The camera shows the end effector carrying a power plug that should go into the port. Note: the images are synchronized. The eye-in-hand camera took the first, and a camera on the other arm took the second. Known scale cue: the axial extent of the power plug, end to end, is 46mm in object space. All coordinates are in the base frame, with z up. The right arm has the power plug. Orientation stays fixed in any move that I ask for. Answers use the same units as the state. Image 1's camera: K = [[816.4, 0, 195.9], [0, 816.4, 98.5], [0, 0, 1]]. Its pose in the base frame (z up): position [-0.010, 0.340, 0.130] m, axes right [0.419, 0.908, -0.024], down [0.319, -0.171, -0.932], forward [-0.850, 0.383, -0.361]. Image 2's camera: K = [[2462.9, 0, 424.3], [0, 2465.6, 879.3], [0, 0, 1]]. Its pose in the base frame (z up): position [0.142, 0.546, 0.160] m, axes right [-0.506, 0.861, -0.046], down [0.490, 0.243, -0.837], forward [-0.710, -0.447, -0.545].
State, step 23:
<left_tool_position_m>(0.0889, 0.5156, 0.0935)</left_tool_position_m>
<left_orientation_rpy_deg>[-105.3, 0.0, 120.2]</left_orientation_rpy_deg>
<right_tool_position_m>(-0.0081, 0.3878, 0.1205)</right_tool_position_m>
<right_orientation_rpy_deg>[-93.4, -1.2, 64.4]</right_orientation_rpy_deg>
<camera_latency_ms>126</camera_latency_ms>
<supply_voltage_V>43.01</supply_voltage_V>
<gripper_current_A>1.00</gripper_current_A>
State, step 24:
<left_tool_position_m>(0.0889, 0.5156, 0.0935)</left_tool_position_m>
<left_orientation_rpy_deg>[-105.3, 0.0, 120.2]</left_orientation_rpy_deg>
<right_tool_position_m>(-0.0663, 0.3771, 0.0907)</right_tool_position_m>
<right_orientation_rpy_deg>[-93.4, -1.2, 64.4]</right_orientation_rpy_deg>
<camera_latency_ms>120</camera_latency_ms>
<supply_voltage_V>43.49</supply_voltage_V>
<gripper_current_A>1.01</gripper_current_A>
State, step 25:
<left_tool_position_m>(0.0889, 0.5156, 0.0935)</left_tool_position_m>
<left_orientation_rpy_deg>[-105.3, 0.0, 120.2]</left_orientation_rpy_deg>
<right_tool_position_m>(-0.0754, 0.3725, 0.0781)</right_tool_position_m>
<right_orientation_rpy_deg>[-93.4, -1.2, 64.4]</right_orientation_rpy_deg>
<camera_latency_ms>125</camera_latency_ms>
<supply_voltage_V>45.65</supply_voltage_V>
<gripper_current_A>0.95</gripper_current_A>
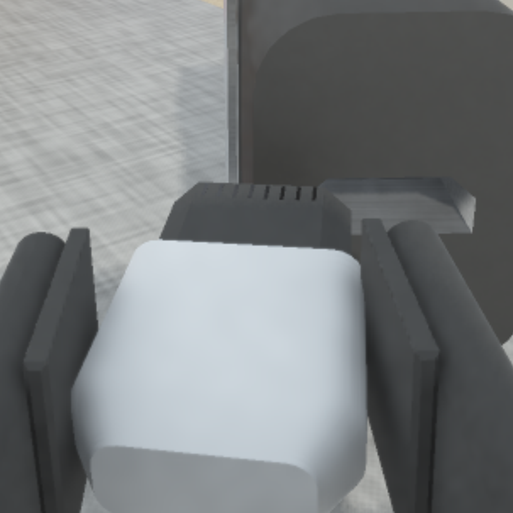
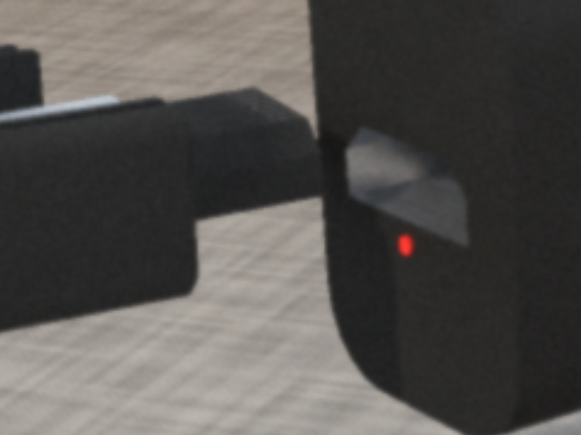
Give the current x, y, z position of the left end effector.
(0.0889, 0.5156, 0.0935)
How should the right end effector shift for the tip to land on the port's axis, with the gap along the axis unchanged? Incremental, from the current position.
(0.0076, 0.0157, -0.0022)
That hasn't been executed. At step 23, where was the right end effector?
(-0.0081, 0.3878, 0.1205)
